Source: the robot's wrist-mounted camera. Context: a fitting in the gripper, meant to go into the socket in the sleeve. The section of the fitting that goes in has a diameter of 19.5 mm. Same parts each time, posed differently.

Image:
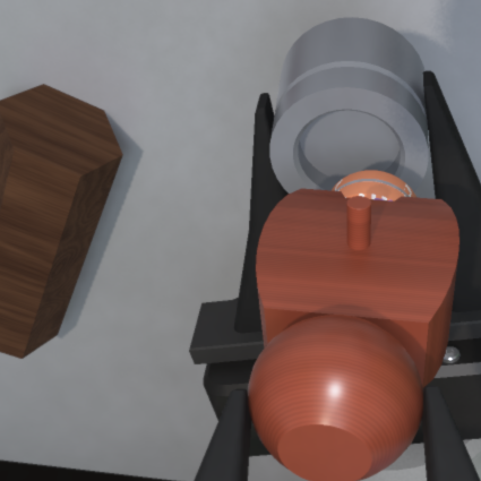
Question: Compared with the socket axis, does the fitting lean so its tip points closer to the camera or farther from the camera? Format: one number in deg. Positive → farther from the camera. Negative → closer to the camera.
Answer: 7

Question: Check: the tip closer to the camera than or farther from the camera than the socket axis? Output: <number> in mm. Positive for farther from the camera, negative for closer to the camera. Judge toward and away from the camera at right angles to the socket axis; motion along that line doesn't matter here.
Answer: 0.1

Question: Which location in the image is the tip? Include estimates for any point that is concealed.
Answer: [374, 210]

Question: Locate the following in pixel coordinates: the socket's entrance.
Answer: [349, 158]

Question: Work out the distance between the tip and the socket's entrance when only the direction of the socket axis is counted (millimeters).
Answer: 15.9

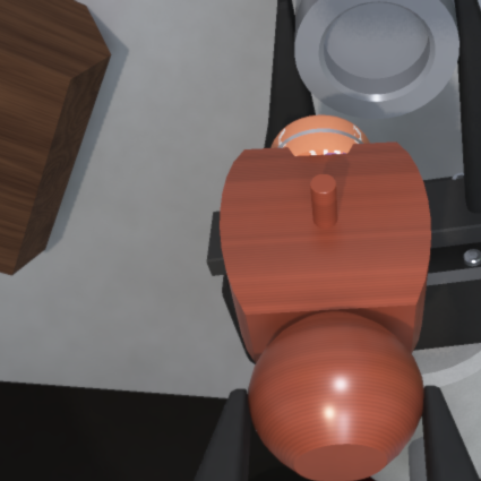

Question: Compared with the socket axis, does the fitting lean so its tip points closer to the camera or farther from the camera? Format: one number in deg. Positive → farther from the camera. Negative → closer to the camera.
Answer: 0

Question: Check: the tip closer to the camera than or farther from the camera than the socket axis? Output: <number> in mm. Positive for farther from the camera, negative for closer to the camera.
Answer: -0.3

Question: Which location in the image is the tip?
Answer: [321, 153]

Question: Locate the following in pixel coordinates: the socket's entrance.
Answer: [377, 54]

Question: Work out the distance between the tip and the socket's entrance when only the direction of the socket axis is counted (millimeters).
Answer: 27.8

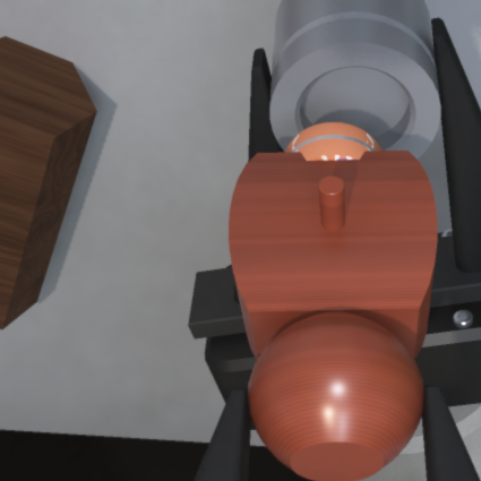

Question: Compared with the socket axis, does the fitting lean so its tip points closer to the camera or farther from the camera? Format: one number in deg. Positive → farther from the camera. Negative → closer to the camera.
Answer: 0

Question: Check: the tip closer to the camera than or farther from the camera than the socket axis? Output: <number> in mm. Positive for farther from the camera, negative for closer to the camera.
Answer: 0.1

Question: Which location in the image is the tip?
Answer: [334, 160]

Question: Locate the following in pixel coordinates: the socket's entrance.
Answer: [355, 118]

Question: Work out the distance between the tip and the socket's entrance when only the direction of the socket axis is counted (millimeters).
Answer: 11.6

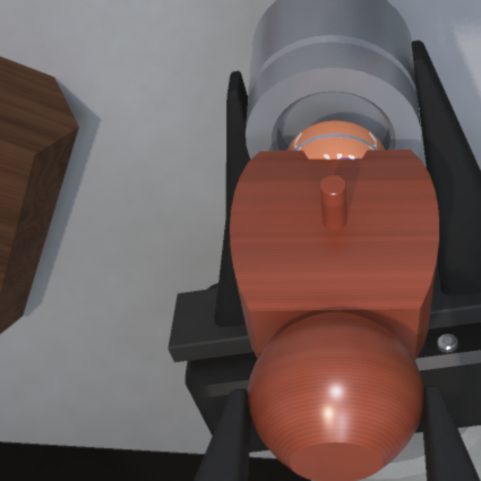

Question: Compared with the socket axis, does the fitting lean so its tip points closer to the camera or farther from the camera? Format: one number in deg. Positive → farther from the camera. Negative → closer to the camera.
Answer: 0

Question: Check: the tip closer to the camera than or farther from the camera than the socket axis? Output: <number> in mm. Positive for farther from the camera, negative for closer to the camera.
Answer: 0.0

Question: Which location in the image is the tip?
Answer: [336, 159]

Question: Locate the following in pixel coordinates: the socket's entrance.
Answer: [333, 143]

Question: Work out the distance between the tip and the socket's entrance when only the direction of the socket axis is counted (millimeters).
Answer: 4.3

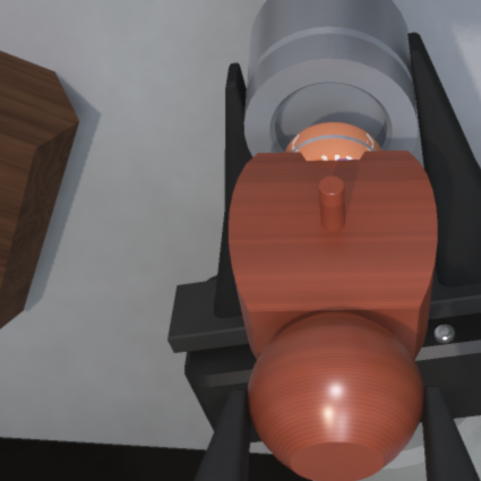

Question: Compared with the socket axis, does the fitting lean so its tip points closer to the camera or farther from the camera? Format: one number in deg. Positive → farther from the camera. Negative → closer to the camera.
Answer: 0

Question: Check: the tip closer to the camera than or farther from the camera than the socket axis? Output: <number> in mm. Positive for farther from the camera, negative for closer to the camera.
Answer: 0.0

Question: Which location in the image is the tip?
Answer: [334, 160]

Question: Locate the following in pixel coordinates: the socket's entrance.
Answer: [331, 133]

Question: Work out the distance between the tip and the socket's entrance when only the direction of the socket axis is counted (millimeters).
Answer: 7.4

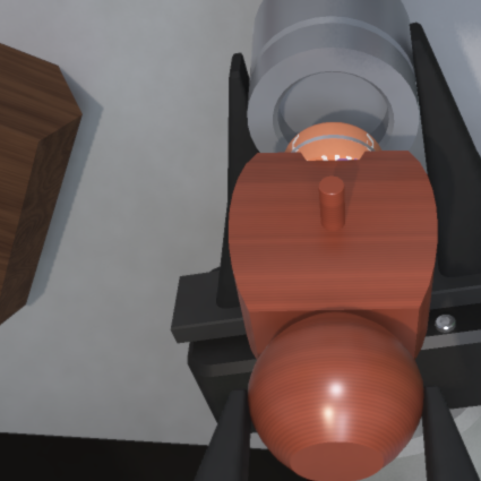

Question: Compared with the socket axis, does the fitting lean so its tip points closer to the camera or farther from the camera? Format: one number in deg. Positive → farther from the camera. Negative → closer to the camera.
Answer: 0

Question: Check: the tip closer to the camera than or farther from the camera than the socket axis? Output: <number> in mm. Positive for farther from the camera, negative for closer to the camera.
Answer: 0.0

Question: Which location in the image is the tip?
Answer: [334, 160]

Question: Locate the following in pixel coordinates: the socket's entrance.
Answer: [333, 123]

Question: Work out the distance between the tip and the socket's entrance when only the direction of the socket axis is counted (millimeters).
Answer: 10.4

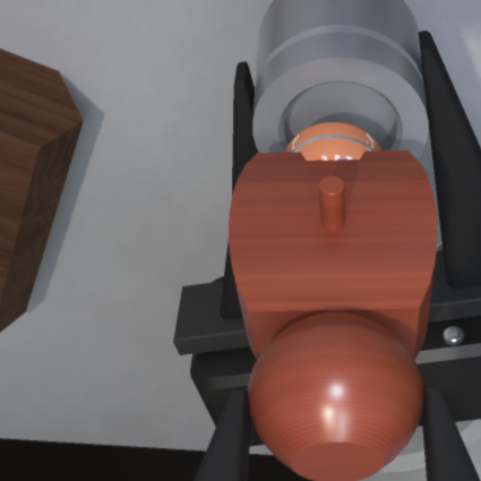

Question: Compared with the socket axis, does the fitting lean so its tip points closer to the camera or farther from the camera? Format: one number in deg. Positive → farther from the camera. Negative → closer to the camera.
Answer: 0

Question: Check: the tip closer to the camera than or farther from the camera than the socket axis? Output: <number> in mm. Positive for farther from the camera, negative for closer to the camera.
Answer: 1.5

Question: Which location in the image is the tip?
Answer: [334, 160]

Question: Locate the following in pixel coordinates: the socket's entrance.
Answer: [340, 133]

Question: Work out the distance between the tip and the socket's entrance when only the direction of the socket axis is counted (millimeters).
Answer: 5.7
